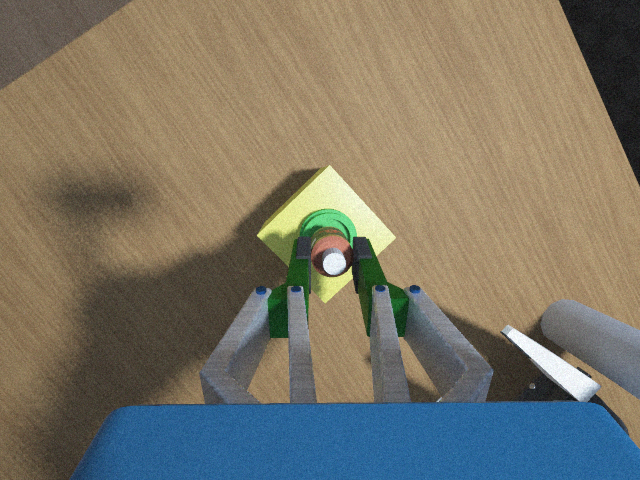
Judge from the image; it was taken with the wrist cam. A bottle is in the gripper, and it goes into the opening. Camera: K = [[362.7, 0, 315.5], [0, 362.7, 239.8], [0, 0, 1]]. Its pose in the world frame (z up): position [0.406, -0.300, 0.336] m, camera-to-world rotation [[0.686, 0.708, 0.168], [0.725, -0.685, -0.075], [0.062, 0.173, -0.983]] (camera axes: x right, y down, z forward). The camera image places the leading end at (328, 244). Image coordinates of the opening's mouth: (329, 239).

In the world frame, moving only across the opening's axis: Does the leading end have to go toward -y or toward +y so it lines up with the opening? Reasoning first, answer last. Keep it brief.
Move to the right ≈ 1.6 mm, along [0.69, 0.73, 0.00]
Move toward the bottom of the picture ≈ -0.9 mm, along [0.73, -0.69, 0.00]
y: 1.6 × 0.73 + -0.9 × -0.69 = 1.8 mm
Answer: +y
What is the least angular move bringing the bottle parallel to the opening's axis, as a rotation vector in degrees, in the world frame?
[-3, -1, 0]
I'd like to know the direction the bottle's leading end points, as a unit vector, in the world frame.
[-0.02, 0.05, -1.00]
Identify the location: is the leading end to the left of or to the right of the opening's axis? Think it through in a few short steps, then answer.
Leading end at (328, 244), opening at (329, 239)
Gap along the axis ≈ 10.8 mm
Pushed straight in, it lands at (326, 241)
Its miss has a component of 2.4 px to the left
Scale that way ≈ 1.46 px/mm
Offset = 2.4 / 1.46 = 1.6 mm
Answer: left
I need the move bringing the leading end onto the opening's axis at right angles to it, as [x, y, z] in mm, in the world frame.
[0.5, 1.8, 0.0]
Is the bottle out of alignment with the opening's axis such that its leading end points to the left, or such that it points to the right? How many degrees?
right, 1°
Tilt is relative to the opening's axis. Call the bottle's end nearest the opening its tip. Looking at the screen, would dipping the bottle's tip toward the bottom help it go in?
Yes
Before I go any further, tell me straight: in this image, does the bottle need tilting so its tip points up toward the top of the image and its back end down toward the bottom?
No
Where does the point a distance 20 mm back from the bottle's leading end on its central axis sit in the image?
(330, 251)
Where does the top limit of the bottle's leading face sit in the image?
(328, 228)
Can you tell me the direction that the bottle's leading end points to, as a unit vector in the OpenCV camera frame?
[-0.04, -0.22, 0.97]
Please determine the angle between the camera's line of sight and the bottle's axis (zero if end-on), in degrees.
14°
